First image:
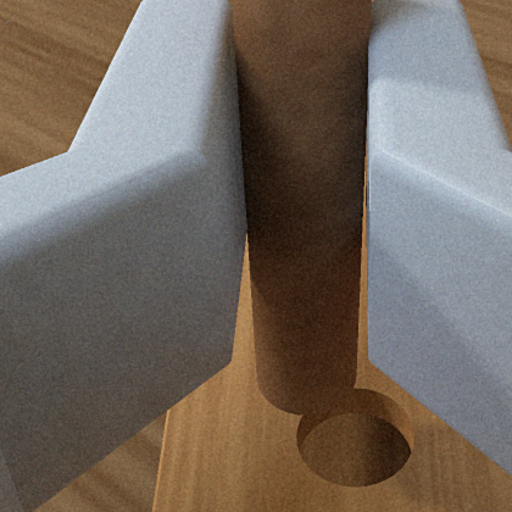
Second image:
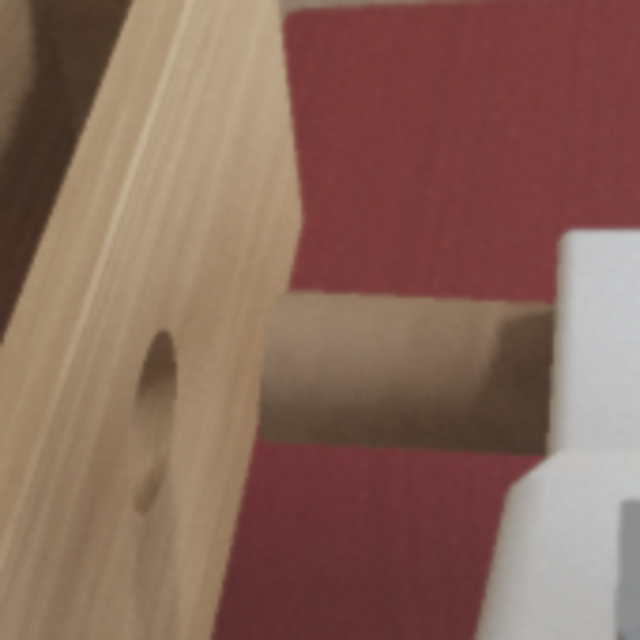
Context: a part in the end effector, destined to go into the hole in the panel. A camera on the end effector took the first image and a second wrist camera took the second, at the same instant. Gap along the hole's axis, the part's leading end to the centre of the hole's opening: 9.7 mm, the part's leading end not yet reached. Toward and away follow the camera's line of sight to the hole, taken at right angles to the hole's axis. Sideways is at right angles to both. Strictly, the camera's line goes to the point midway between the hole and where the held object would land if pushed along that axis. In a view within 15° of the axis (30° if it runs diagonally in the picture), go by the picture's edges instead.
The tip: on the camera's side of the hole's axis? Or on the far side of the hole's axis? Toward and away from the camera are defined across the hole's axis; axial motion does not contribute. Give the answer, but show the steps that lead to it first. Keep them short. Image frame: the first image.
The first image: tip at [306, 373], hole at [355, 435]
The second image: tip at [274, 365], hole at [153, 420]
Let g be the gap along the axis, d the offset away from the first image's camera, and s the offset to the right in the first image
s ≈ -5.3 mm
In the first image it looks 6.5 mm out along the axis: 0.58 g + 0.81 d + 0.03 s = 6.5
In the second image it looks 8.6 mm out along the axis: 0.97 g + 0.13 d + 0.2 s = 8.6
Solving: g = 9.8 mm, d = 1.2 mm
=> Far side
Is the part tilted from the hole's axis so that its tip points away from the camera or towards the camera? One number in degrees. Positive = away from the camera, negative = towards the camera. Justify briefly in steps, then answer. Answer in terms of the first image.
Tip at [306, 373]
30 mm back along its center line: [304, 165]
If it were straight, that would be at [296, 161]
The difference has a component of 4.6 px towards the camera
At about 7.07 px/mm, that's 4.6 / 7.07 = 0.7 mm
Its tail end leans asin(0.7 / 30) = 1° that way, so its tip points away from the camera
=> 1
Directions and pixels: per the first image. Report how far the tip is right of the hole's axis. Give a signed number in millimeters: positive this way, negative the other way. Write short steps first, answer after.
Tip at [306, 373], hole at [355, 435]
Gap along the axis ≈ 9.7 mm
Pushed straight in, it lands at [309, 427]
Its miss has a component of 46.0 px left
Scale that way ≈ 8.69 px/mm
Offset = 46.0 / 8.69 = 5.3 mm
=> -5.3
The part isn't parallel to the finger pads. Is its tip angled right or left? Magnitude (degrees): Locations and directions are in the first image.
1° left
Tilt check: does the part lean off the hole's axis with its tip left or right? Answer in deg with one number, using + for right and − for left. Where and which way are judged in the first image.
-1
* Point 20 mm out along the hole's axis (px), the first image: [355, 317]
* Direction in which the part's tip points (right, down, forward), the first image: [-0.02, 0.75, 0.67]
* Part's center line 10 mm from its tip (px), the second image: [403, 371]
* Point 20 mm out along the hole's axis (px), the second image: [408, 424]
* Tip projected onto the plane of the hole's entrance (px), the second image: [149, 363]
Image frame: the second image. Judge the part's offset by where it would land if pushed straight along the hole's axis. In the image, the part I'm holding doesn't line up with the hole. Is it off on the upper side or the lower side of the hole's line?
upper
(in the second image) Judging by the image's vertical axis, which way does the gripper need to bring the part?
Down
